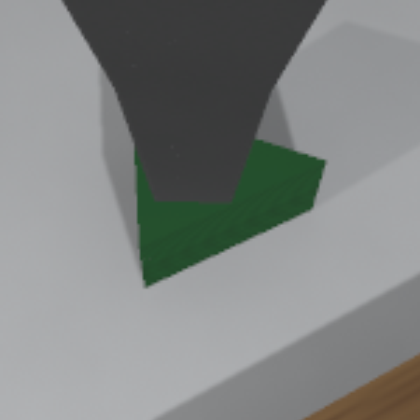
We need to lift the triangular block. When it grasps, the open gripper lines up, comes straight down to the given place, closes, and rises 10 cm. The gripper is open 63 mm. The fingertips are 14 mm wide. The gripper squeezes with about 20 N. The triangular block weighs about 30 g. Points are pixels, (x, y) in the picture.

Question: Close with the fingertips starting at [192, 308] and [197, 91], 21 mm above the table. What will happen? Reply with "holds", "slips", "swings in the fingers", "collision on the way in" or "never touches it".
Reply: holds
